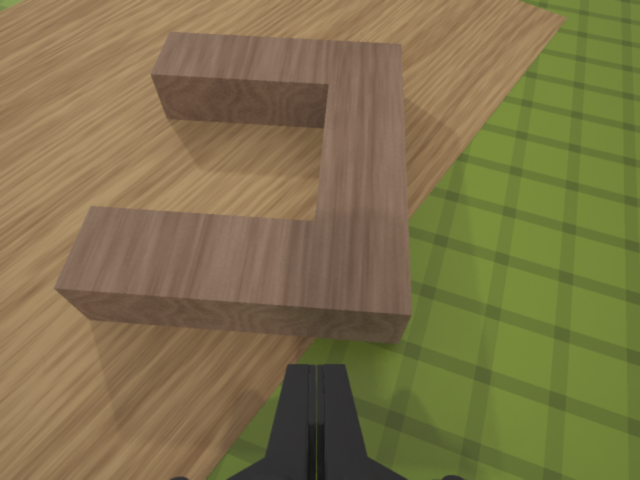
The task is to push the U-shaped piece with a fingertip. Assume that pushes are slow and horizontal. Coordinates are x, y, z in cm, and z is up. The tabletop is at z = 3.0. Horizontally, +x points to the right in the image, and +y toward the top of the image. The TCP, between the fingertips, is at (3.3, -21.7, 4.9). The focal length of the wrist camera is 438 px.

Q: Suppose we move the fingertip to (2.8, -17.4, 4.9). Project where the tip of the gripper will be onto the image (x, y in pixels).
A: (299, 252)

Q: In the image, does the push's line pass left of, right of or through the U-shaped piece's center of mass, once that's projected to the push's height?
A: Through it

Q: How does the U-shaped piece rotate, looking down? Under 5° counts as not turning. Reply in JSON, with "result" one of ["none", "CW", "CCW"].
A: {"result": "none"}

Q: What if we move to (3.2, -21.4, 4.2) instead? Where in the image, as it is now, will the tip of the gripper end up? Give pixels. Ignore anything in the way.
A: (310, 390)

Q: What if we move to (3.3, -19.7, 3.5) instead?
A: (316, 338)

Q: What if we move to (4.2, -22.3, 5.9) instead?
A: (355, 411)

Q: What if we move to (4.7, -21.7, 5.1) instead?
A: (370, 391)
